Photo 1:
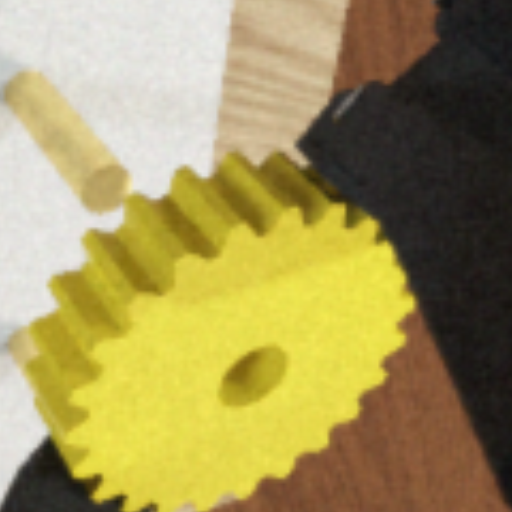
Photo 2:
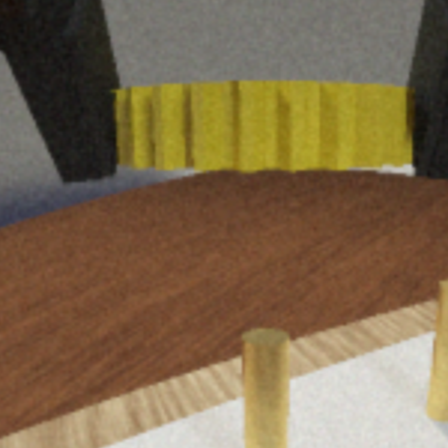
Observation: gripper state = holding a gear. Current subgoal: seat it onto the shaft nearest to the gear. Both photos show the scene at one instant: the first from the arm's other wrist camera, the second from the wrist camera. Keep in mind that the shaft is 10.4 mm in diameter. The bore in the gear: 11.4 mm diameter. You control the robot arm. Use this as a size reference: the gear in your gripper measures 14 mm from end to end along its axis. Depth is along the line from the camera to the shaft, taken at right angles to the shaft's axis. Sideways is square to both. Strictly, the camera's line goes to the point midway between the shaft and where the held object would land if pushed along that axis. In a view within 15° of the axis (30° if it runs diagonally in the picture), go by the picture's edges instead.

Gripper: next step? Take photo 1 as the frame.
Shift the gear 1 mm to the right and 3 mm away from the viewer. Then push it straight on.
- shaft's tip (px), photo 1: (107, 190)
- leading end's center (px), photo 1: (203, 316)
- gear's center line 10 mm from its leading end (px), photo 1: (238, 358)
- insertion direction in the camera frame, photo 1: [-0.50, -0.53, 0.68]
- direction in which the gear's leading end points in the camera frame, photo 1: [-0.50, -0.53, 0.68]
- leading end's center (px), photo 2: (264, 155)
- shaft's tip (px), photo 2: (265, 336)
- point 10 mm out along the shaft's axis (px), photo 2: (265, 292)
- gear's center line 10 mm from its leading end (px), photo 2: (264, 105)
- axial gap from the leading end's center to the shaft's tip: 39 mm
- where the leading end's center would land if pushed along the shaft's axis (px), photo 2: (265, 342)
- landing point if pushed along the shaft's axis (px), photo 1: (95, 182)

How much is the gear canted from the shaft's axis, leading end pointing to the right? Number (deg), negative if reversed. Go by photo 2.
0
